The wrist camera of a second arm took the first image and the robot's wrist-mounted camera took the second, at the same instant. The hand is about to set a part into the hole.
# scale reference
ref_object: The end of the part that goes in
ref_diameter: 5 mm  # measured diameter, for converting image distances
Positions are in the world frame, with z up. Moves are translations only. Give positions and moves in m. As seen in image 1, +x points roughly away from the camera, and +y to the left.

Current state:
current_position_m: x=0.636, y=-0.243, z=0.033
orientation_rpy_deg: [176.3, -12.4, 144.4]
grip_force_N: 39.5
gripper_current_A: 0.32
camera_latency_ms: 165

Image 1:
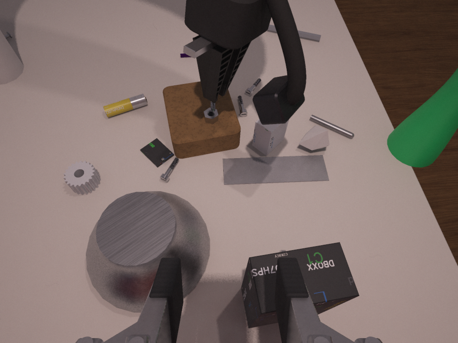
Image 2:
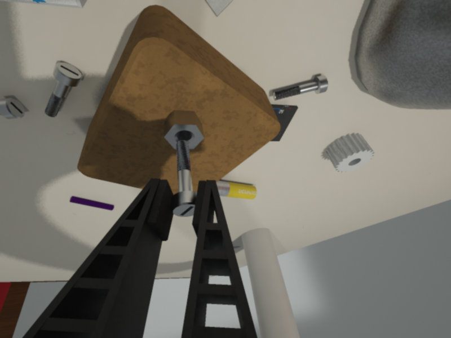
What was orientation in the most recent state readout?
[176.3, -12.4, 144.4]
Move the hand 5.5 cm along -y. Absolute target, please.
x=0.636, y=-0.298, z=0.033
